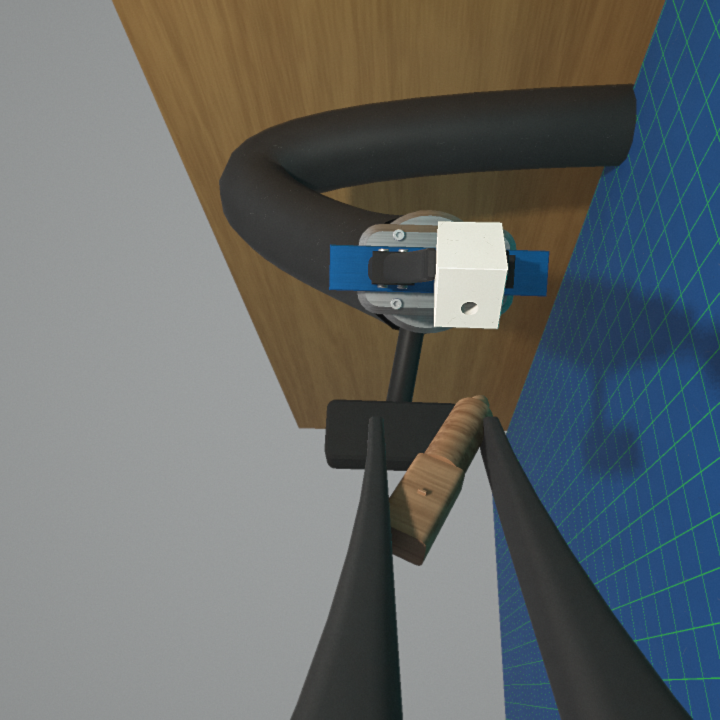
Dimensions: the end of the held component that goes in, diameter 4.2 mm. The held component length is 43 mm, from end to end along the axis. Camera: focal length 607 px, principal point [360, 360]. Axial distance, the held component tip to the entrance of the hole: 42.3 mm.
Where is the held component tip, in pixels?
[481, 400]
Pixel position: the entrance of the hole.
[469, 308]
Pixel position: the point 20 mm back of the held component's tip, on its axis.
[448, 456]
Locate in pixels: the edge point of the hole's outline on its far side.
[470, 315]
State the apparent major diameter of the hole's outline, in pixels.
18
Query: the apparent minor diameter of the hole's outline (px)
13
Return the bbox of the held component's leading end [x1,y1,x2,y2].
[475, 394, 488, 405]
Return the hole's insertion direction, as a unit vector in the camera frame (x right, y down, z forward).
[0.09, -0.70, 0.71]
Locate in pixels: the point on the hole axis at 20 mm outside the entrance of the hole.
[472, 359]
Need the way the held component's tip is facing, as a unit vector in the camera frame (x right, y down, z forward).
[0.46, -0.48, 0.74]
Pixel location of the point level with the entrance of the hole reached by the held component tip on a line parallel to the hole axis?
[473, 280]
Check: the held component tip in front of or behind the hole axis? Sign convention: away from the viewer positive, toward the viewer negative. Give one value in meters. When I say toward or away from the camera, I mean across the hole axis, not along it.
-0.0093
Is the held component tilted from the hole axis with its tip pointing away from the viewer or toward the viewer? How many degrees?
15° away
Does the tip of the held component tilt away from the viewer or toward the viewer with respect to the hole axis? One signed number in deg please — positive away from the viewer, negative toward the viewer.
15
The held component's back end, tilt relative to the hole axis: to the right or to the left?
Left
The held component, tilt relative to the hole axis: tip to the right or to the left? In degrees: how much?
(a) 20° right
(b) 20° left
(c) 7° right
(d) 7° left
a
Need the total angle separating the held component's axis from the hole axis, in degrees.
25
